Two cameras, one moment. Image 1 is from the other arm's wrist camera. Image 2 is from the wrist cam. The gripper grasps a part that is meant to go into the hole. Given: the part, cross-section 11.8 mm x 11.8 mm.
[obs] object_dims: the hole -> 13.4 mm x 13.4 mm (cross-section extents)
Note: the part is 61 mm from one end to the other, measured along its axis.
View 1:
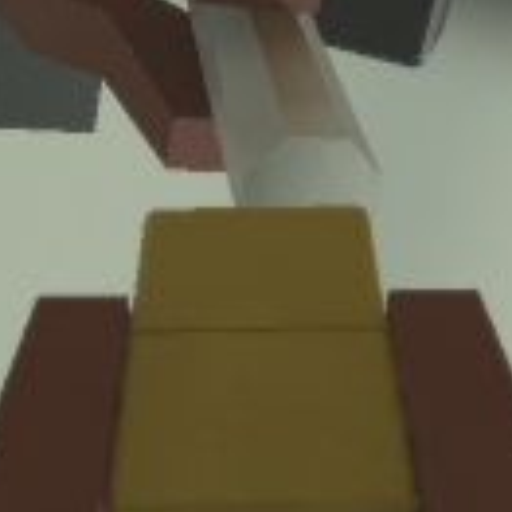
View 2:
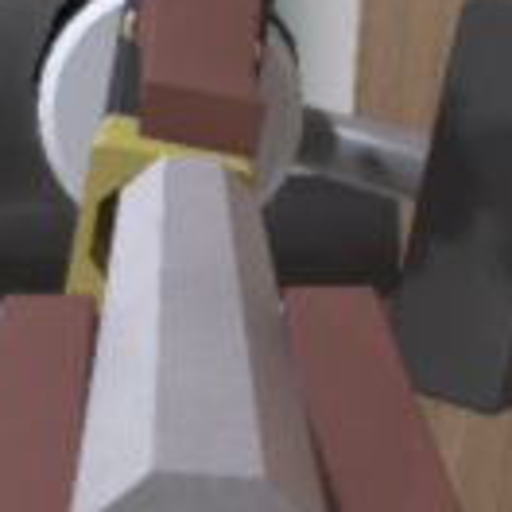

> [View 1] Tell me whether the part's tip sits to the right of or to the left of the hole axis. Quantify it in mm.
5 mm right

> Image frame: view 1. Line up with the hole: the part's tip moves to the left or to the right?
Left

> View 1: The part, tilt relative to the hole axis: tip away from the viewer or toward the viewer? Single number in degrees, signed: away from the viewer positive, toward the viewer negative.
1

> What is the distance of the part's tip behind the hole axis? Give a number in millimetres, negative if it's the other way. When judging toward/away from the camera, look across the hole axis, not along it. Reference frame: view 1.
-1

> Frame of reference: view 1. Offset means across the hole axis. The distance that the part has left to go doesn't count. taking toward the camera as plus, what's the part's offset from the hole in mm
+1 mm

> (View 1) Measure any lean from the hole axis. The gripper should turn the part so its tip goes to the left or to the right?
So the tip goes to the left.

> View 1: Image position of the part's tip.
[311, 202]

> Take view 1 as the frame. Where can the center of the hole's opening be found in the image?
[258, 305]

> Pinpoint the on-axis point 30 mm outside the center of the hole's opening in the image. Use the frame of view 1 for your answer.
[255, 141]

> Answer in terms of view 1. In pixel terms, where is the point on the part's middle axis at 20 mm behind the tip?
[279, 108]

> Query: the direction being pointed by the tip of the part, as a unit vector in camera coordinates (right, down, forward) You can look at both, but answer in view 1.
[0.14, 0.55, -0.82]

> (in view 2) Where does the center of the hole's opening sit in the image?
[160, 241]

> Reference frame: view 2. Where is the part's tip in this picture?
[187, 222]

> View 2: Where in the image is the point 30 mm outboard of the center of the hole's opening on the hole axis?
[160, 310]

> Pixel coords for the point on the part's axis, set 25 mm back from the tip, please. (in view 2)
[190, 318]

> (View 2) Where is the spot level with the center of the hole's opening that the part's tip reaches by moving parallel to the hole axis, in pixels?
[184, 198]

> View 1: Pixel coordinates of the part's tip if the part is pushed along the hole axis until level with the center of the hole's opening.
[319, 286]

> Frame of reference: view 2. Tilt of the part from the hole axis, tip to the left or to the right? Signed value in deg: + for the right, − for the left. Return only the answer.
1
